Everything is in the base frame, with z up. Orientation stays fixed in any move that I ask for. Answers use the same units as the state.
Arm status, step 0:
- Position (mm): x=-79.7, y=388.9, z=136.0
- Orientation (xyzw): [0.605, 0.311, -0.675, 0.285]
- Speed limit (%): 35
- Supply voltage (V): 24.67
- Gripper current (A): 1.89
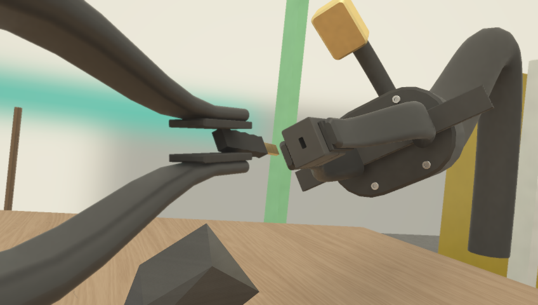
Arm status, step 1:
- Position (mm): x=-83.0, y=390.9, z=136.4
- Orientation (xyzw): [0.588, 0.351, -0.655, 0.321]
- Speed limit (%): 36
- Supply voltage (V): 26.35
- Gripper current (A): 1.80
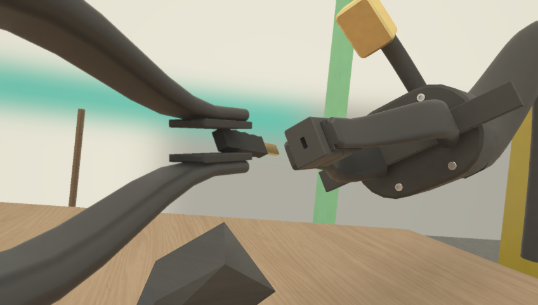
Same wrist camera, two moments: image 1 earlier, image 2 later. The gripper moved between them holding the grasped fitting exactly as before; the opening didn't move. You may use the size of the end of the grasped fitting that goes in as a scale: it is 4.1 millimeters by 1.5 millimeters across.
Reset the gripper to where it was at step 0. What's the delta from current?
x=3.3, y=-2.0, z=-0.4
